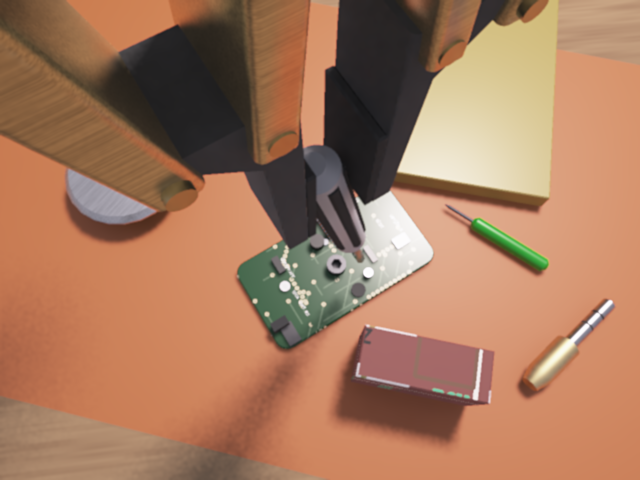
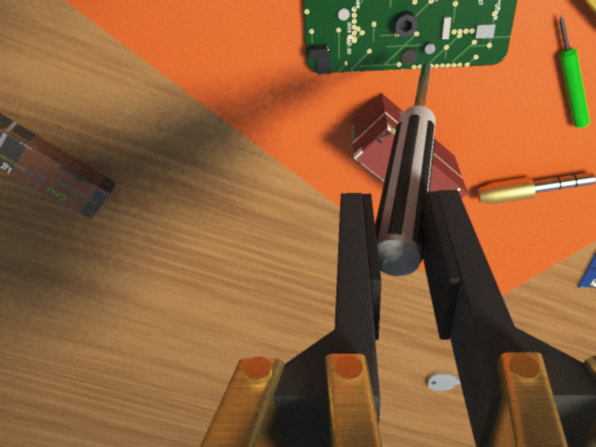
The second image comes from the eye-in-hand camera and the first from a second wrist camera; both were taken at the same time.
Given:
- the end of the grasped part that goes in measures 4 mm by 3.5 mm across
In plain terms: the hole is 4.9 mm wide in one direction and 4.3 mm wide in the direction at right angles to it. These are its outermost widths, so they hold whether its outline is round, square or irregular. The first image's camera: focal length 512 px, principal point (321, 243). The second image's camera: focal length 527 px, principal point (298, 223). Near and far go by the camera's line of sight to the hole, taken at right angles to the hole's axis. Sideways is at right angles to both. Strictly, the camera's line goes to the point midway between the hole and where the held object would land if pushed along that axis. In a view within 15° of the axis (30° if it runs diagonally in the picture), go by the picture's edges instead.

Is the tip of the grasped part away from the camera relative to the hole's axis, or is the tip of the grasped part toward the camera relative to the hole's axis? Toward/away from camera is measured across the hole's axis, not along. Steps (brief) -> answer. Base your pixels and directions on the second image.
The second image: leading end at (426, 67), hole at (406, 26)
The first image: leading end at (360, 258), hole at (336, 263)
Let g be the gap along the axis, d the offset away from the second image's camera, and s the offset to the right in the second image
s ≈ 1.7 mm
In the second image it looks 17.2 mm out along the axis: 0.35 g + 0.94 d - 0.01 s = 17.2
In the first image it looks 3.3 mm out along the axis: 0.29 g - 0.45 d + 0.84 s = 3.3
Solving: g = 22.1 mm, d = 10.1 mm
=> away
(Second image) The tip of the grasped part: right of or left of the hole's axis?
right
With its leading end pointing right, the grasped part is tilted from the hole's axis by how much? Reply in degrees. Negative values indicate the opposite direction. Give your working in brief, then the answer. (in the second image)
Leading end at (426, 67)
50 mm back along its center line: (415, 132)
If it were straight, that would be at (449, 131)
The difference has a component of 32.0 px left
At about 3.3 px/mm, that's 32.0 / 3.3 = 9.7 mm
Its tail end leans asin(9.7 / 50) = 11° that way, so its leading end points right
=> 11
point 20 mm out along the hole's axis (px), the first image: (338, 250)
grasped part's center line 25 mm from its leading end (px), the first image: (354, 247)
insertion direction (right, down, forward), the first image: [-0.01, 0.32, 0.95]
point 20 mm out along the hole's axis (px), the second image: (412, 44)
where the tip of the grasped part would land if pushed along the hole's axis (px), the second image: (418, 46)
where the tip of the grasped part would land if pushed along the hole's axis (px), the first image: (356, 273)
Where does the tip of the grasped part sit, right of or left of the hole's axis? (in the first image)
right
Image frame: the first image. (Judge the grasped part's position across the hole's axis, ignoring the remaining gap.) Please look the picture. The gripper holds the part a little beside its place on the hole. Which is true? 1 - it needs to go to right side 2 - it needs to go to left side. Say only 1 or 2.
2
